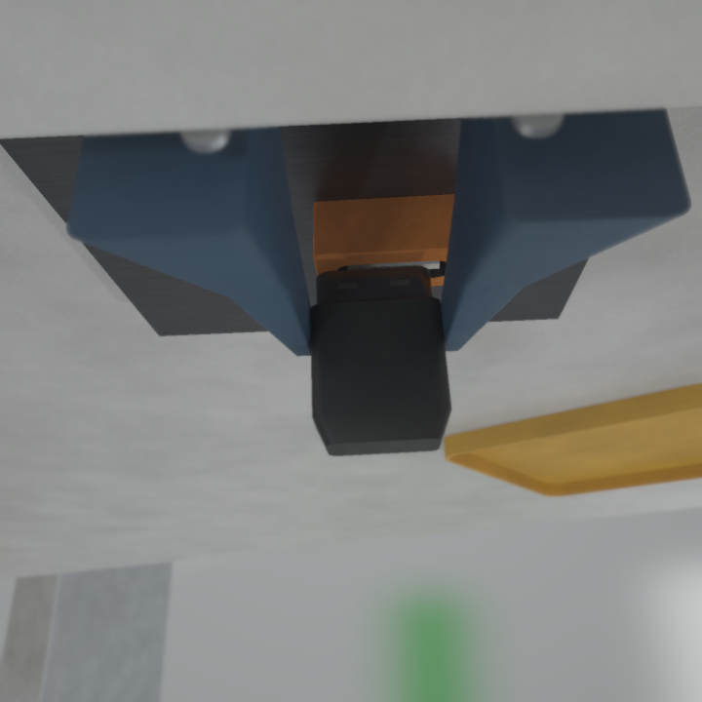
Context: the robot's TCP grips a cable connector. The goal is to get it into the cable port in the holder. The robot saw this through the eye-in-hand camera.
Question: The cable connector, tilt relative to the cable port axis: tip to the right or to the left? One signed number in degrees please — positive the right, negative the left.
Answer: -2
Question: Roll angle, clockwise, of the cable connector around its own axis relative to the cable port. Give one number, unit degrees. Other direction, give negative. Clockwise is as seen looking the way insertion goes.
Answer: 1
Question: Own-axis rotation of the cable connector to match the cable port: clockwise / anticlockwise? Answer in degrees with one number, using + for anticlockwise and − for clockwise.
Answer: 1
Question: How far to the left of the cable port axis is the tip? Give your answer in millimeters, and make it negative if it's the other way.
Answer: 4.5
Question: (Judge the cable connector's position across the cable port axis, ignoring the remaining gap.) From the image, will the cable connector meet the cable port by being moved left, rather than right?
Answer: No
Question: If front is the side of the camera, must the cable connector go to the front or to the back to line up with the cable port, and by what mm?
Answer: To the front, 0.7 mm.
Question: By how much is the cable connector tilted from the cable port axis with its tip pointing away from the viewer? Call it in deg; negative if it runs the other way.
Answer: 0
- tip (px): (372, 275)
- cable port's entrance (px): (393, 271)
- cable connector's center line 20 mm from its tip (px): (378, 359)
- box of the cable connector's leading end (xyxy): [316, 265, 429, 285]
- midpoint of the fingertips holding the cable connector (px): (376, 334)
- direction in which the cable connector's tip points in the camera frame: [-0.04, -0.92, 0.40]
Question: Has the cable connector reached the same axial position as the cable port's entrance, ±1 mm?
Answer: yes
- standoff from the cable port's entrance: 0.5 mm
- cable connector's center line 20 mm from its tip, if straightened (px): (375, 359)
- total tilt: 2°
